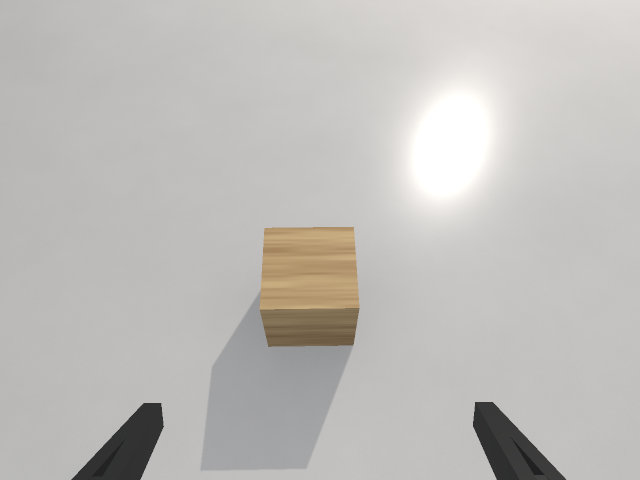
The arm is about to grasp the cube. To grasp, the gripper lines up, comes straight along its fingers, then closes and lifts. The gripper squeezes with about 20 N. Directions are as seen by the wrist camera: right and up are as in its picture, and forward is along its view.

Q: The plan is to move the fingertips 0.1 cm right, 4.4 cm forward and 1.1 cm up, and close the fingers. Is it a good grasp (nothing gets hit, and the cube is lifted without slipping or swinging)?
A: No.

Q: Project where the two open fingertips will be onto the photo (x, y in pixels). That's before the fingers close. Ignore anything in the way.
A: [211, 329] and [432, 328]
